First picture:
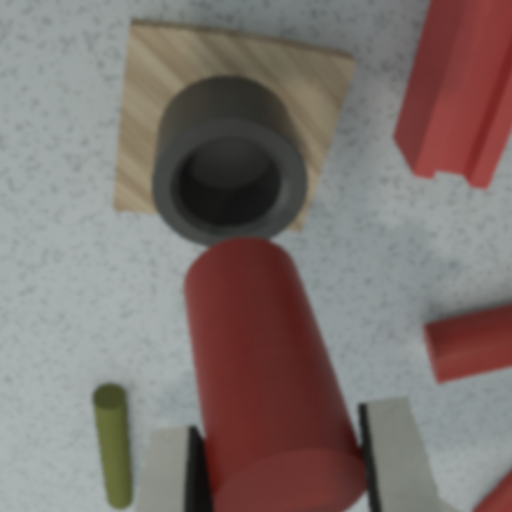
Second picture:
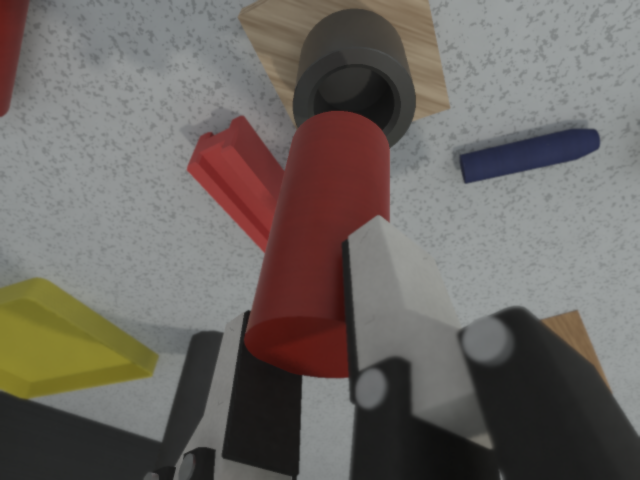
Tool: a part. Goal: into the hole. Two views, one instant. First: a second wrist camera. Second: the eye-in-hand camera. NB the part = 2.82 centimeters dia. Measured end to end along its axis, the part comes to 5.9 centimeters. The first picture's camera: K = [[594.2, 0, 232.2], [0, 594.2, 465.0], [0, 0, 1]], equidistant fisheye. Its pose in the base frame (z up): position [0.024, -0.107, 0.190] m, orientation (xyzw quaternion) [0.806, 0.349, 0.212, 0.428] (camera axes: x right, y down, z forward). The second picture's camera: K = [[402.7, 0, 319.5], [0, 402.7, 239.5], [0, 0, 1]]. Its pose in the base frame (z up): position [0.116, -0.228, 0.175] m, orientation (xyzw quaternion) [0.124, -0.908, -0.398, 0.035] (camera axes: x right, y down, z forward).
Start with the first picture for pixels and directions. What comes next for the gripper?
Tilt the part's back end 5.9 degrees to the left, pivoting on its tip. Shift the part 0.9 mm to the left and 7.2 mm toward the viewer. Then push it straight in.
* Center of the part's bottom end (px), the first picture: [241, 285]
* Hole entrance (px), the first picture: [229, 189]
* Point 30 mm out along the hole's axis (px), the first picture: [235, 252]
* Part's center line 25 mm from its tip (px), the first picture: [259, 358]
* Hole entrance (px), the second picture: [353, 110]
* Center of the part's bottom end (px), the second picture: [339, 154]
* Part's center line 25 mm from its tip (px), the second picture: [331, 219]
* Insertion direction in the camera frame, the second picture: [0.04, -0.73, 0.68]
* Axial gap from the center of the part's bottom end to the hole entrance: 33.9 mm
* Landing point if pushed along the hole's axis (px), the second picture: [339, 96]
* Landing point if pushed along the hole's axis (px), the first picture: [234, 210]
